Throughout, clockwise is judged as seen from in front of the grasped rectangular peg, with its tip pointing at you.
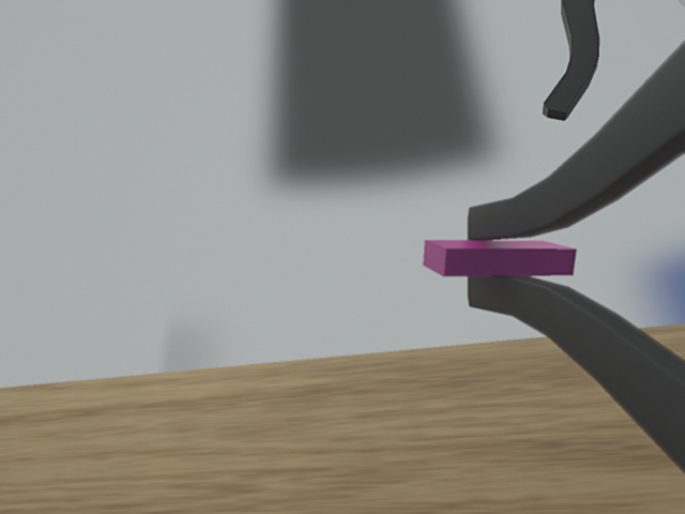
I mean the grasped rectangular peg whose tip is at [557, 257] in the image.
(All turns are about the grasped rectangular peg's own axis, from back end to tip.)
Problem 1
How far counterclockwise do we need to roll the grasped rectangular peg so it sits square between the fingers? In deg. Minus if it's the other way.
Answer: -11
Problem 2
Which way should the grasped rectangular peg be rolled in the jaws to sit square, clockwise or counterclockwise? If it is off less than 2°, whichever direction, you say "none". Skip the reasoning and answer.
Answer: Clockwise
